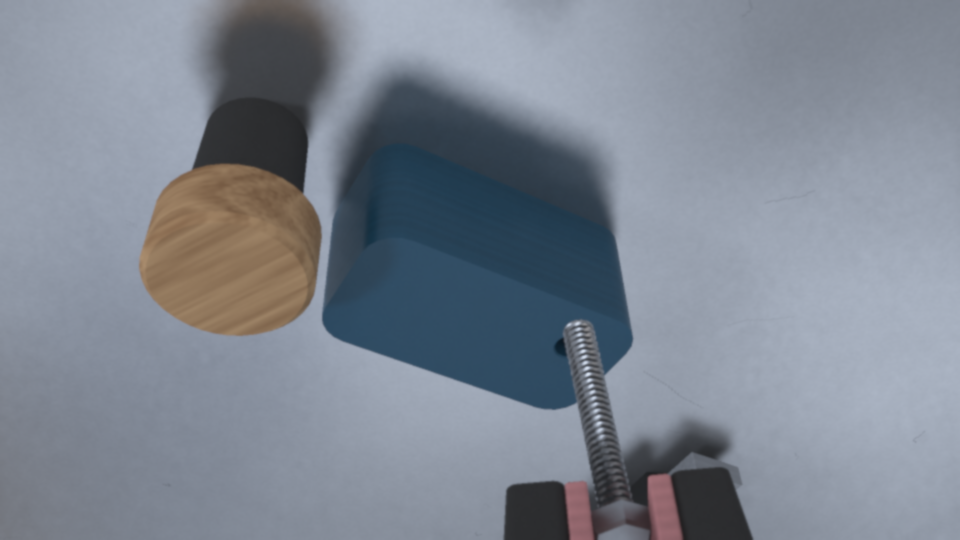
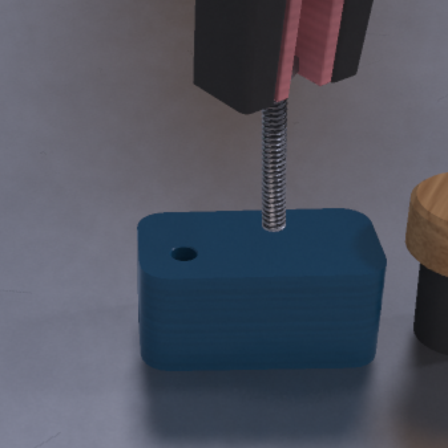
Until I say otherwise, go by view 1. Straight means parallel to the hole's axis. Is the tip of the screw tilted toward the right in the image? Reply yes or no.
no
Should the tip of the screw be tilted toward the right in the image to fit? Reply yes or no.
yes
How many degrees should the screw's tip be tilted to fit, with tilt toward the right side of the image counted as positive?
4°
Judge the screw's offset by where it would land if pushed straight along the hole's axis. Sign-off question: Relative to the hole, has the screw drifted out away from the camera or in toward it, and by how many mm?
In toward the camera, 23.2 mm
